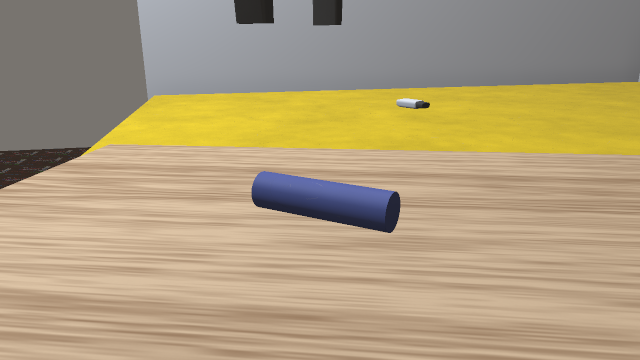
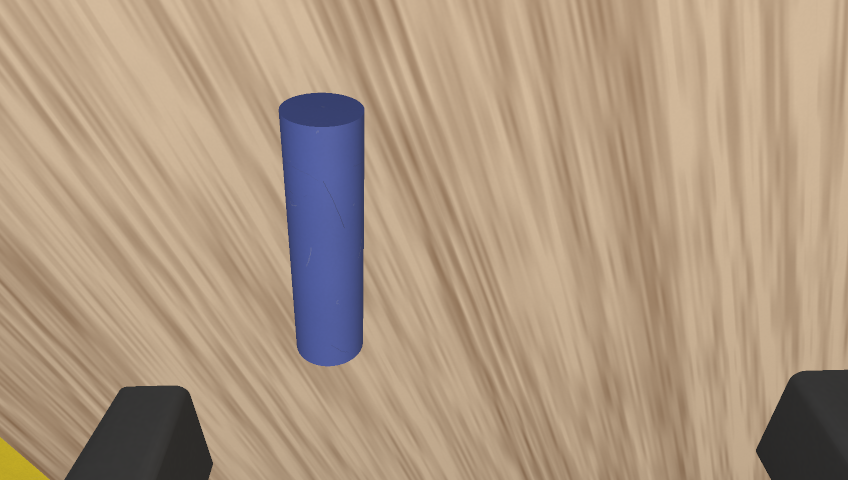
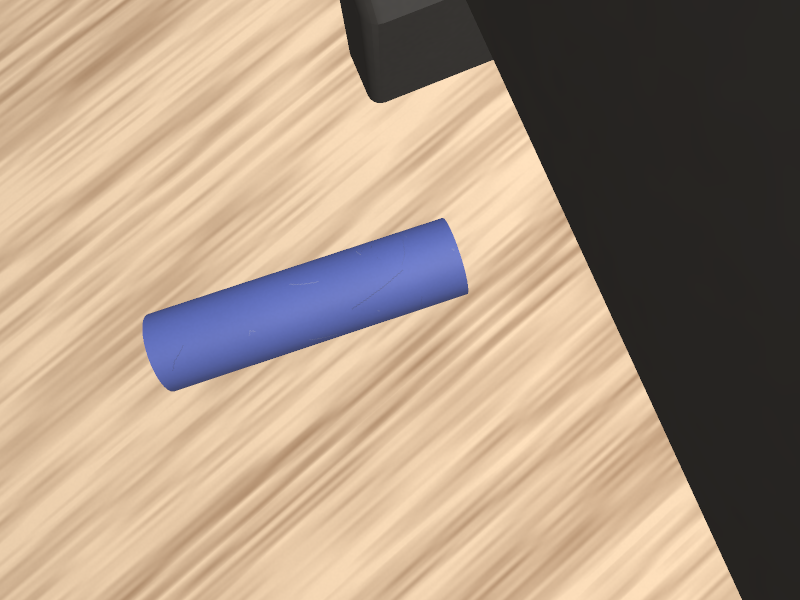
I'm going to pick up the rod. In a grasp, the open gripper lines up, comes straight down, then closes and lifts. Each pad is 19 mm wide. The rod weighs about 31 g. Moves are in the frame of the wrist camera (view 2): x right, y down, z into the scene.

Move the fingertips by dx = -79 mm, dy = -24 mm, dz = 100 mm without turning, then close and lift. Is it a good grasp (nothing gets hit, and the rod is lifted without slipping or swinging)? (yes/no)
no

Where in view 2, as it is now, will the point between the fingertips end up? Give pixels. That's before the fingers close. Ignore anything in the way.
[198, 249]

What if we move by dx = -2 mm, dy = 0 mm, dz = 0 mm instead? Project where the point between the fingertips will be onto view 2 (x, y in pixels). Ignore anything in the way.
[471, 422]

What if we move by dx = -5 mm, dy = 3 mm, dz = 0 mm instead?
[454, 447]

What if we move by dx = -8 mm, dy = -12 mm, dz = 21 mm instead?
[432, 320]

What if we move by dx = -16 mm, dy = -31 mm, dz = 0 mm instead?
[376, 211]

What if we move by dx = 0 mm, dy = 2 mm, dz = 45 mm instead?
[467, 371]

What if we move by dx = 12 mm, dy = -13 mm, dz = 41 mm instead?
[526, 303]

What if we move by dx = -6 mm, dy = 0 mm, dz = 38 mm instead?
[442, 368]

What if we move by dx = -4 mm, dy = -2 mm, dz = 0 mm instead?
[462, 409]
